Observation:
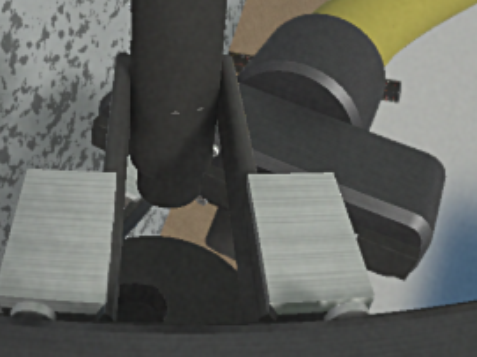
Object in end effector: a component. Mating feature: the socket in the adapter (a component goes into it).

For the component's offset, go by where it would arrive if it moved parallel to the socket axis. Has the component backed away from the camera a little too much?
Yes
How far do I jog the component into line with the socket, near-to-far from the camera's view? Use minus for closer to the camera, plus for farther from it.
-2.7 mm
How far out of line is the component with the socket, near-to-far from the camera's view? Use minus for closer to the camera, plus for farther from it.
+2.7 mm
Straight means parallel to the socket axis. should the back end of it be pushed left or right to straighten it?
right
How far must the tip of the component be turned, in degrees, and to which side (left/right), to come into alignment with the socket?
5 degrees, left
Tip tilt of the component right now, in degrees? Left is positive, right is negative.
-5°
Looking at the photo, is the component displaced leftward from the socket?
No
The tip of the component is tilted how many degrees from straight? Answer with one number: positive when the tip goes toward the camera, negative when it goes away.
+2°
